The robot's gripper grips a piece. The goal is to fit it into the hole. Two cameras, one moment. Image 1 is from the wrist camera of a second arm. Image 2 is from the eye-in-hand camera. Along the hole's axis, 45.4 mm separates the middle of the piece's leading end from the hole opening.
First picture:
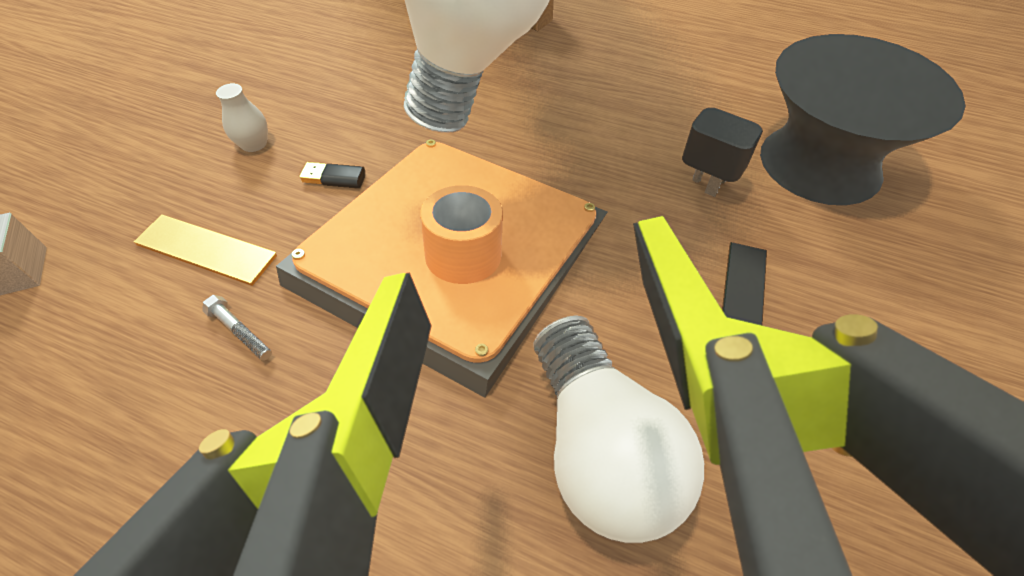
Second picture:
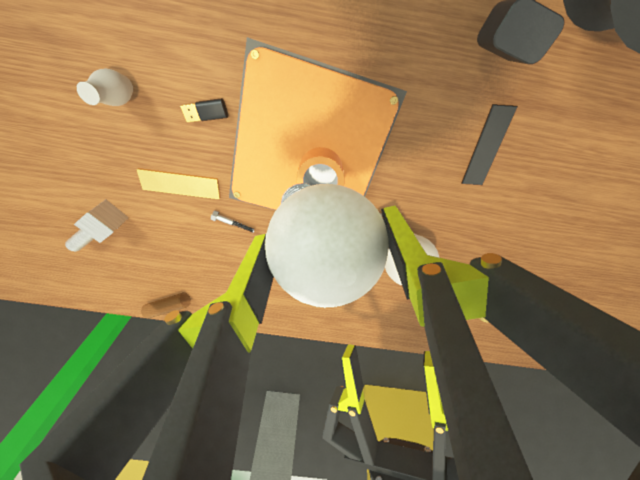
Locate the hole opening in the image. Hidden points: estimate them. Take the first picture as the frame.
(461, 211)
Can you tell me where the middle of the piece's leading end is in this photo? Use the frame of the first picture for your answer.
(435, 114)
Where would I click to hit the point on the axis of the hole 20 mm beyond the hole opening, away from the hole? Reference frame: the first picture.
(460, 175)
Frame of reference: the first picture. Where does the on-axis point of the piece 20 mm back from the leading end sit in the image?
(447, 68)
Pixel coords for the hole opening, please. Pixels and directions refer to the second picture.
(320, 181)
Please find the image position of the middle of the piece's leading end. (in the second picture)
(301, 203)
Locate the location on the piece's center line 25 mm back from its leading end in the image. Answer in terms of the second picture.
(310, 217)
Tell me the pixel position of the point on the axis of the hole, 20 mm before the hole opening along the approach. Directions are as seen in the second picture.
(319, 191)
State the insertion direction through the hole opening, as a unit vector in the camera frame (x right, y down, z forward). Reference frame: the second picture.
[0.02, -0.53, 0.85]
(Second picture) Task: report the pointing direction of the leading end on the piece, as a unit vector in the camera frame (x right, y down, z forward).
[-0.25, -0.43, 0.86]
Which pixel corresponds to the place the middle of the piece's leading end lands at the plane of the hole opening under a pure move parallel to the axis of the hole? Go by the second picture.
(306, 177)
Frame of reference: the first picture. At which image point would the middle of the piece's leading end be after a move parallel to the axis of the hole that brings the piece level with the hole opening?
(441, 202)
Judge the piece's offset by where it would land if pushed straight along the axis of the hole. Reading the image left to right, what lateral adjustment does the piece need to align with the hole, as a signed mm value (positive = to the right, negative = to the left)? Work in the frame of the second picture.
+10.9 mm
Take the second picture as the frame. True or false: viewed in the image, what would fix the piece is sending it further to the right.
True
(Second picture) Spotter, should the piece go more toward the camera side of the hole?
No
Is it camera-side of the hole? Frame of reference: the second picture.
Yes.
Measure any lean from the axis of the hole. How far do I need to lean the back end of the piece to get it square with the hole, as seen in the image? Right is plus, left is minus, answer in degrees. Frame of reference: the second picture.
-15.0°
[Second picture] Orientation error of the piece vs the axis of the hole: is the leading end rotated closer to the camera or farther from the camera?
farther
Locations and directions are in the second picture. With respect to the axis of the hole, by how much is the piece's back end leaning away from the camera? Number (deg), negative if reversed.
-7.5
